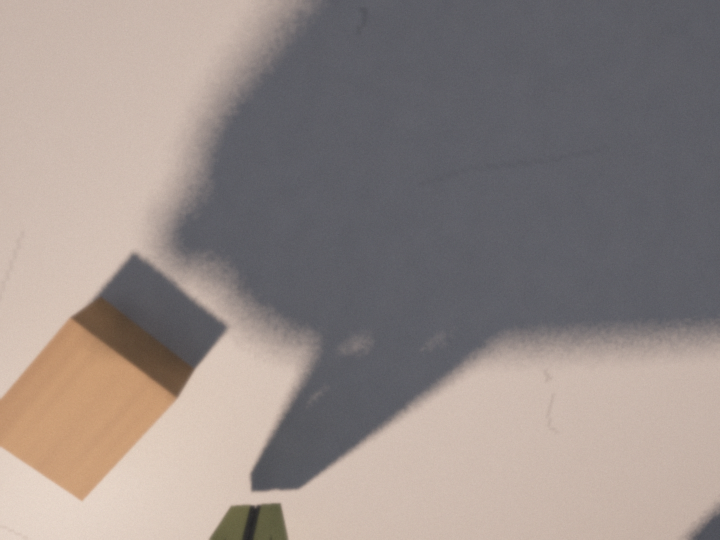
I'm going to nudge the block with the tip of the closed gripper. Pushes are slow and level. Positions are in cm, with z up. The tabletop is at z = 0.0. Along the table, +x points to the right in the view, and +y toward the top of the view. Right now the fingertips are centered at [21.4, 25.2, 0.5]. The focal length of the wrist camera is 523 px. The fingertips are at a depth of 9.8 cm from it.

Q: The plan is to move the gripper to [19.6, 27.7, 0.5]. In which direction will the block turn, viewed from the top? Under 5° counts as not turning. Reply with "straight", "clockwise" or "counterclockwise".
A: counterclockwise

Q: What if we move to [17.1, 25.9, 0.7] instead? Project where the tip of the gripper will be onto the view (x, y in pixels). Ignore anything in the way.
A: [9, 498]
